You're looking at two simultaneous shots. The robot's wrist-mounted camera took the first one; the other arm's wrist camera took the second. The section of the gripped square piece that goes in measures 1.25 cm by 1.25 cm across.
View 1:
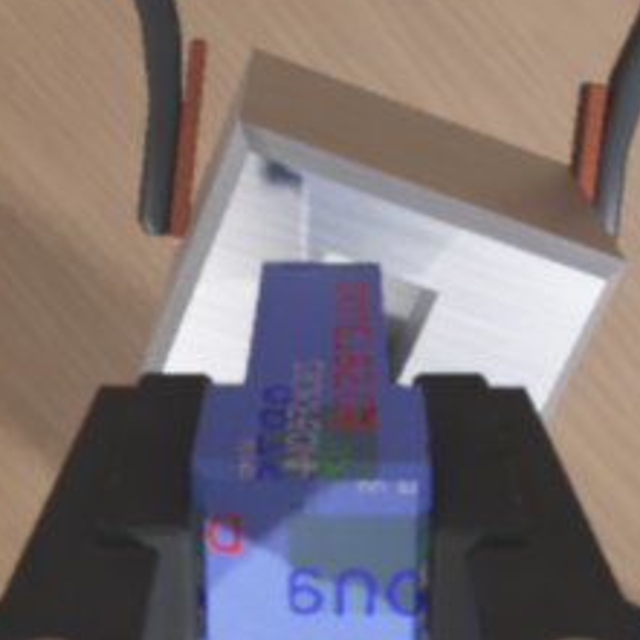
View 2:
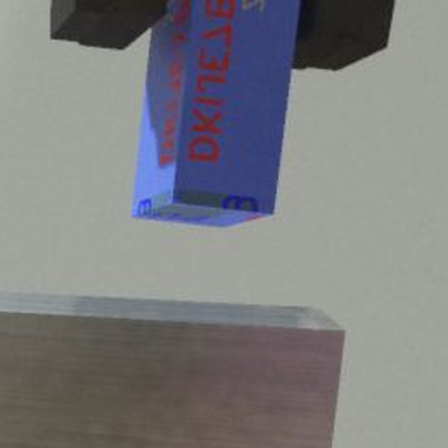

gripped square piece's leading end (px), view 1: (321, 315)
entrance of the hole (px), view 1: (360, 324)
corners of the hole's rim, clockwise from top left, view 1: (325, 251), (440, 292), (393, 393), (281, 355)
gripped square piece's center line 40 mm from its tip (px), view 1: (311, 543)
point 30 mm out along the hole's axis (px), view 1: (371, 462)
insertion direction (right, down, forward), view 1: [0.00, -0.32, 0.95]
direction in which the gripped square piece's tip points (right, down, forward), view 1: [0.02, -0.33, 0.94]
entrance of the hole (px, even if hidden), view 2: (135, 304)
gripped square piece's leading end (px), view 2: (198, 216)
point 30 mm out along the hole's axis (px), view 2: (157, 63)
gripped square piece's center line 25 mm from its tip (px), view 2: (223, 2)
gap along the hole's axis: 10.9 mm
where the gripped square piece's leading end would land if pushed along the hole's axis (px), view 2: (190, 306)
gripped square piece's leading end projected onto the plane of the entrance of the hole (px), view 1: (320, 274)

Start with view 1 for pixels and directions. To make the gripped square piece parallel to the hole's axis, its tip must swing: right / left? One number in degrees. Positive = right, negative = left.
-1

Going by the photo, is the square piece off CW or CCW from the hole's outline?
It's off 21° CCW.

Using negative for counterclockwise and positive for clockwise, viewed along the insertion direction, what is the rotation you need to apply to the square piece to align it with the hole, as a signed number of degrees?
+21°

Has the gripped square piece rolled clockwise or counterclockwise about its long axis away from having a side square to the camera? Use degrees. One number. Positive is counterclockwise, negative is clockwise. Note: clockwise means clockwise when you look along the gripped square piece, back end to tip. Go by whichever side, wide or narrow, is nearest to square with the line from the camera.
2

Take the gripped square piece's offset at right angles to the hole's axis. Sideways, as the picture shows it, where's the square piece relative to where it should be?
Too far left

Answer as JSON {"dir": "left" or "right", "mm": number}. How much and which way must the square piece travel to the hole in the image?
{"dir": "right", "mm": 4.3}

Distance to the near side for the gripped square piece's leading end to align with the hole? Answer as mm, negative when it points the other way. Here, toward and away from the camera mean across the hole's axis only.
-6.5

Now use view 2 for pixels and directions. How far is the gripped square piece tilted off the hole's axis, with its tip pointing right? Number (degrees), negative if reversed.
-1
